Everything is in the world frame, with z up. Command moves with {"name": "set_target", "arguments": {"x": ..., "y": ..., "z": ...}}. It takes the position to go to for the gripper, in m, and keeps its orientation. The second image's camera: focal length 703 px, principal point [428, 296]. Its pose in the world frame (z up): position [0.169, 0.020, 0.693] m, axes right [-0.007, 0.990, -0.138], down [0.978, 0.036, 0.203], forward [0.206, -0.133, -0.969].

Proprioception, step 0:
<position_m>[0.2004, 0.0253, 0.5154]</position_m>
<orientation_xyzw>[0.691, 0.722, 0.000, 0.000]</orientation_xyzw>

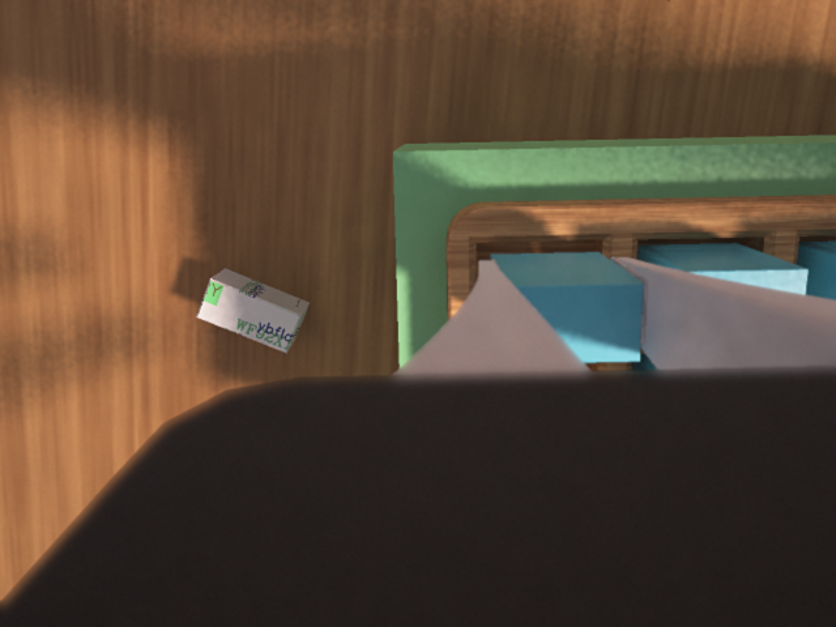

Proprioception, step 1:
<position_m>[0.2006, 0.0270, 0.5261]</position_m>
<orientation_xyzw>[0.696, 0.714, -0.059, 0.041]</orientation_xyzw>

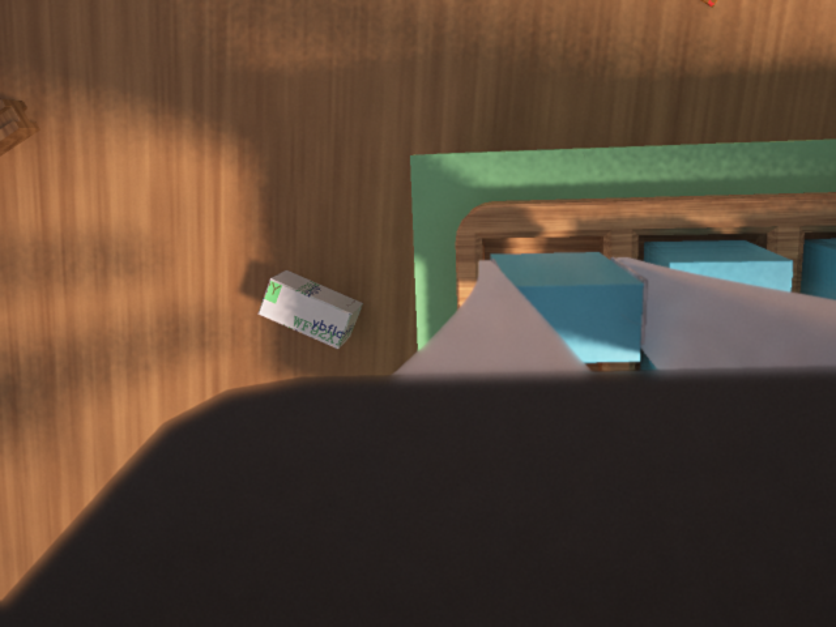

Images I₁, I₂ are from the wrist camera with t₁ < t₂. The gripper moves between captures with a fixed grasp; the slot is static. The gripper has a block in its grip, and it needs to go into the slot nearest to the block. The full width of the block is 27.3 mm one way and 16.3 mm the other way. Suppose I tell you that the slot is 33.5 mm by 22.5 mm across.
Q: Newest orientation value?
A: [0.696, 0.714, -0.059, 0.041]
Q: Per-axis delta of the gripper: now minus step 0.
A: [0.0002, 0.0017, 0.0107]
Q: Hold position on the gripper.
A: {"name": "set_target", "arguments": {"x": 0.2006, "y": 0.0270, "z": 0.5261}}
